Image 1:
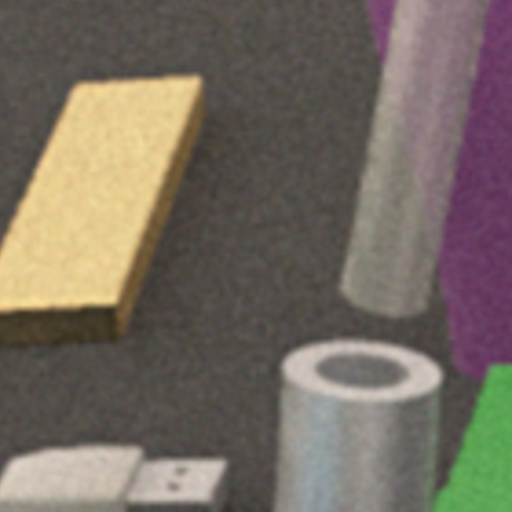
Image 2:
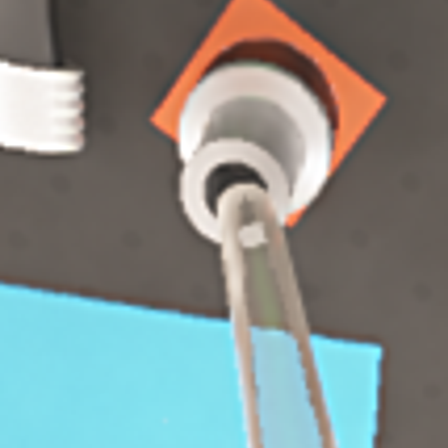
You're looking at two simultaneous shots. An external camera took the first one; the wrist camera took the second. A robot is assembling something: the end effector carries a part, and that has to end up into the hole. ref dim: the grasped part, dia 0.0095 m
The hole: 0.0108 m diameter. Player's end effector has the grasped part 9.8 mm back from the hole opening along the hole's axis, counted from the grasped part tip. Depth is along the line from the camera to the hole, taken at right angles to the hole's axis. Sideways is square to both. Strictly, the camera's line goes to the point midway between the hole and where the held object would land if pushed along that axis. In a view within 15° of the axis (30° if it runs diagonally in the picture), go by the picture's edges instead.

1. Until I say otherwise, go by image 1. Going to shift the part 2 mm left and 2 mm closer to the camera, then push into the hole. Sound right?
Not yet. That move goes the wrong way. Tilt the part's tail end 7 degrees left and 5 degrees farther from the camera, pivoting on its leading end. Move the part 2 mm left and 2 mm farther from the camera. Then slide it straight in.
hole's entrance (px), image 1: x=362, y=370
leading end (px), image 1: x=384, y=296
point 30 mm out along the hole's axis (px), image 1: x=377, y=115
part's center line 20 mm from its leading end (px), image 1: x=417, y=132
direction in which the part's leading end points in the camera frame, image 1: [-0.14, 0.92, 0.36]
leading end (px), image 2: x=247, y=214
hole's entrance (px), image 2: x=236, y=194
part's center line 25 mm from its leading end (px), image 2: x=256, y=260
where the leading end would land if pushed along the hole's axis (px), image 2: x=253, y=197
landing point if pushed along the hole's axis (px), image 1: x=379, y=378

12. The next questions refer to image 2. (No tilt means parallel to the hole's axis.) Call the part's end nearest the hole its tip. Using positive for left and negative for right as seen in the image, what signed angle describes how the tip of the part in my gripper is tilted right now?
8°

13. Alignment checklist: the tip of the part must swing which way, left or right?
right
